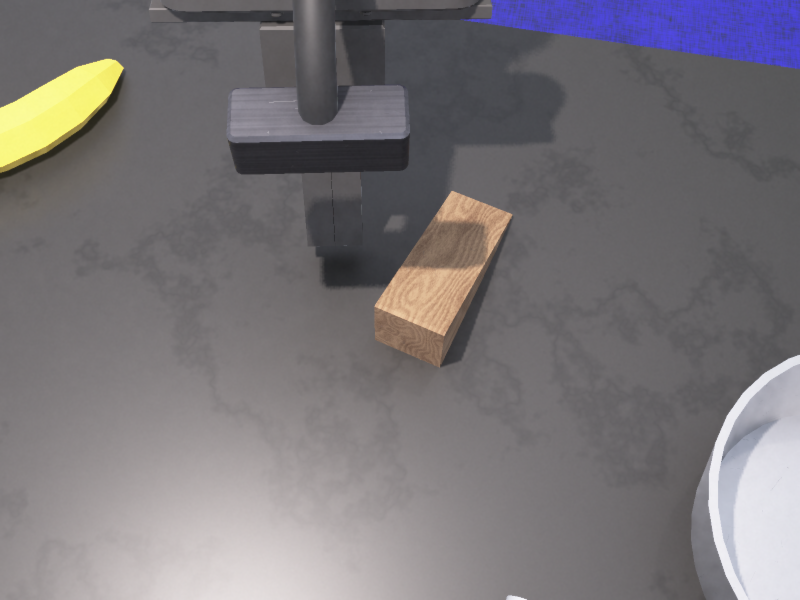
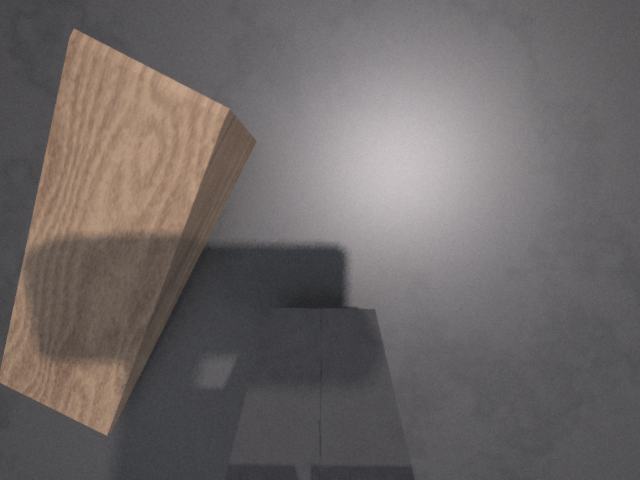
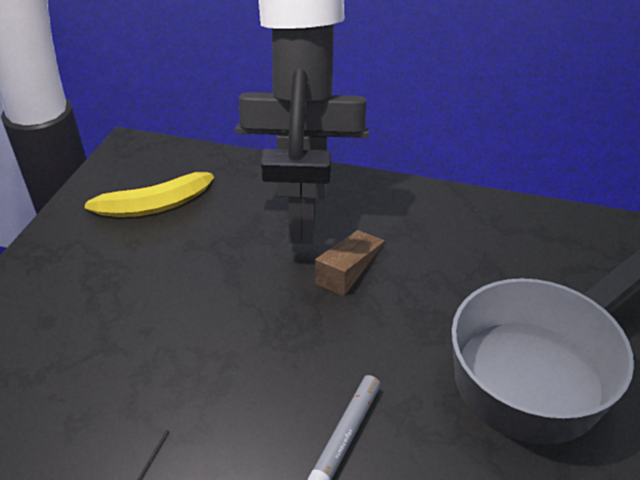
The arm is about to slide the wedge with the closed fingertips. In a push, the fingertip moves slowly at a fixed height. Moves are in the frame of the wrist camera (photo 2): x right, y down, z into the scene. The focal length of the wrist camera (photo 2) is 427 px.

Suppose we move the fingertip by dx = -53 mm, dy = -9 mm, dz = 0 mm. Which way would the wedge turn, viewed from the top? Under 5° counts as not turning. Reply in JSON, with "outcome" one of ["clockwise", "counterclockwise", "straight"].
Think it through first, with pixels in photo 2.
The push goes from [321, 330] to [108, 292].
In photo 2, it goes mostly left.
The center of mass is at [130, 220].
The push's line passes below the center of mass.
Pushing left, below the center of mass, turns it clockwise.
Answer: {"outcome": "clockwise"}

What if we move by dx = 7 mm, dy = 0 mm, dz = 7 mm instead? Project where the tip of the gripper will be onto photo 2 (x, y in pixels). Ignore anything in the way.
[346, 324]

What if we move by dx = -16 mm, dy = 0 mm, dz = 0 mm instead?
[257, 330]
